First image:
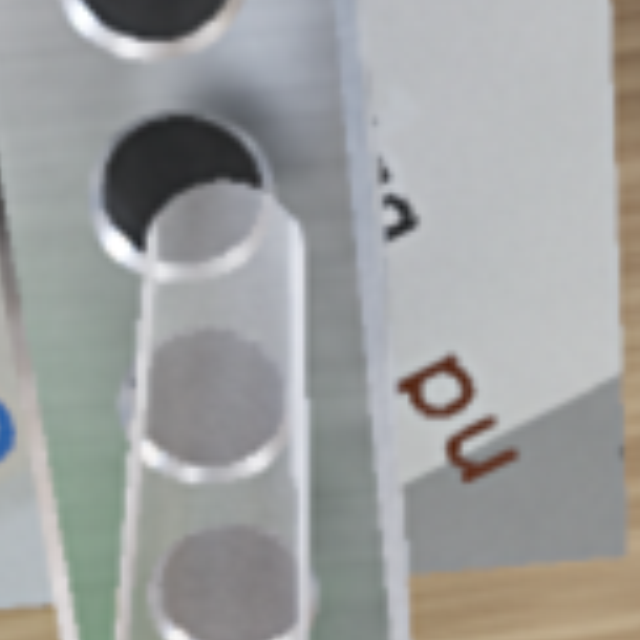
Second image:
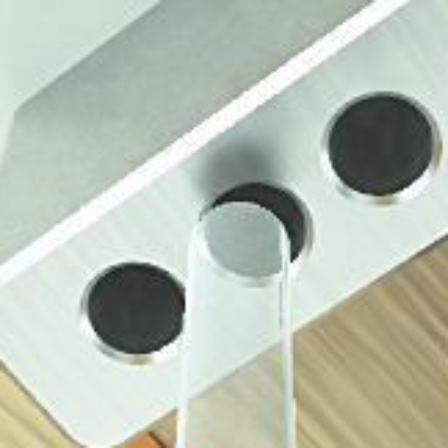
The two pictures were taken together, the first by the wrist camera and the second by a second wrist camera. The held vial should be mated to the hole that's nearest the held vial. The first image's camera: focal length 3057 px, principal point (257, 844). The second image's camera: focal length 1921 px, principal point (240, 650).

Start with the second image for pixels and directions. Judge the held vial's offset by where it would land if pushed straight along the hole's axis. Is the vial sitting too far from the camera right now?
No
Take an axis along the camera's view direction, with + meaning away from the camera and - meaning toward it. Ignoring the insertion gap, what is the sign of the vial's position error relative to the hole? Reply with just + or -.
-
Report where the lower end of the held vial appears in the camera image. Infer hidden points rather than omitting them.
(239, 244)
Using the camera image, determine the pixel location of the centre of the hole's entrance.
(255, 234)
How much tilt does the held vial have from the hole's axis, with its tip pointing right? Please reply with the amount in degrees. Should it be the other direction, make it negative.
0.0
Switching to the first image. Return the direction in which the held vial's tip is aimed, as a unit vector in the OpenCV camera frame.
[0.01, -0.61, 0.79]
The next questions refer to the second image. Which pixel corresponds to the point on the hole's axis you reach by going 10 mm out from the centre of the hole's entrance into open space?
(255, 274)
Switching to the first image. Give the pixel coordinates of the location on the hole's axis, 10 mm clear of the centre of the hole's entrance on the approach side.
(177, 261)
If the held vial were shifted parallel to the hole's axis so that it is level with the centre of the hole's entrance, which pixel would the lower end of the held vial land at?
(226, 195)
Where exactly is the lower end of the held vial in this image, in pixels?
(225, 248)
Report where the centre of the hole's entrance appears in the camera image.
(181, 197)
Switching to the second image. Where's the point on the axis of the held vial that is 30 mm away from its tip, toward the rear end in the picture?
(236, 382)
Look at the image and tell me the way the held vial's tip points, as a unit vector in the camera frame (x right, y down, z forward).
[0.01, -0.61, 0.79]
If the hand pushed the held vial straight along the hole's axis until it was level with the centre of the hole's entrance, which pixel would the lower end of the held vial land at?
(239, 212)
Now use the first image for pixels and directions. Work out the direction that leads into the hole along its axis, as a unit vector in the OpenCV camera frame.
[0.01, -0.61, 0.79]
